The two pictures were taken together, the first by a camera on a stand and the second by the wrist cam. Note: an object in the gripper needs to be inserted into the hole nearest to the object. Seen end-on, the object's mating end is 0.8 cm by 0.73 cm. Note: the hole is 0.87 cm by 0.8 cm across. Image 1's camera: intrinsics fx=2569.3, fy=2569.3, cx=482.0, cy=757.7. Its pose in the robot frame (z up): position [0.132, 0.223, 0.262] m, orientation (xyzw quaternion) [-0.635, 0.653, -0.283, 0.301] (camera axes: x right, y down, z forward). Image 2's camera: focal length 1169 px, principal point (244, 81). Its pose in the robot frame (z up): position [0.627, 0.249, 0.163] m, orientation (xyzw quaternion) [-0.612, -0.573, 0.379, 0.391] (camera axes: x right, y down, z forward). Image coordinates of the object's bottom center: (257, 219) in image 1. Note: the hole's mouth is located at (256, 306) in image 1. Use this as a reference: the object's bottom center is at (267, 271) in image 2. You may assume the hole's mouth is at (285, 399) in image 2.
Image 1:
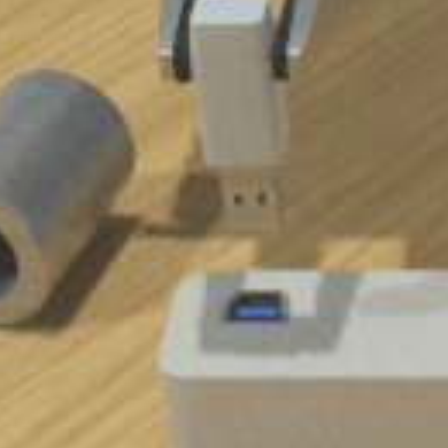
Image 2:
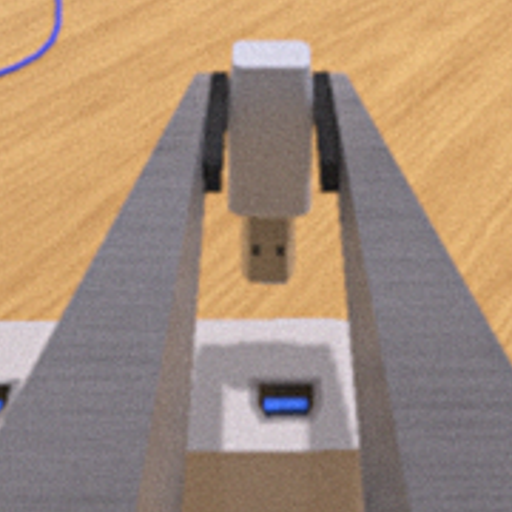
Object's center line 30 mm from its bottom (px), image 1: (233, 37)
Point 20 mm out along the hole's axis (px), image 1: (244, 193)
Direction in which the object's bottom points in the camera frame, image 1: [0.06, 0.73, 0.68]
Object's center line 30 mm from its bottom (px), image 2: (270, 84)
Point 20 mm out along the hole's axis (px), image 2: (285, 287)
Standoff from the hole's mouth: 19 mm
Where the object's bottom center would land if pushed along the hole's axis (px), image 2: (268, 374)
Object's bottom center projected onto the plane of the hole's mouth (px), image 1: (268, 326)

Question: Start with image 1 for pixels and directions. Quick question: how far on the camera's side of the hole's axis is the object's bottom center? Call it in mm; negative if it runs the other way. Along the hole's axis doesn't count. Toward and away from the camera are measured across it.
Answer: 6

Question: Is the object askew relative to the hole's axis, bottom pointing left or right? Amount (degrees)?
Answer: Right, 1 deg

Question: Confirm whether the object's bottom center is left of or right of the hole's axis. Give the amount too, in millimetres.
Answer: Right, 1 mm

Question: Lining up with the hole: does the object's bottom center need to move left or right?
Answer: Left

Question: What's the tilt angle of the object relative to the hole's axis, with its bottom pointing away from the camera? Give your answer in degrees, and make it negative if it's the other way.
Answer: 1

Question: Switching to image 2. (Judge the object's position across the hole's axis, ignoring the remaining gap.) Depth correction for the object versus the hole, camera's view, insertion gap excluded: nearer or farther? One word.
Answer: nearer

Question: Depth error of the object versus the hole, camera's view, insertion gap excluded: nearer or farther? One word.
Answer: farther
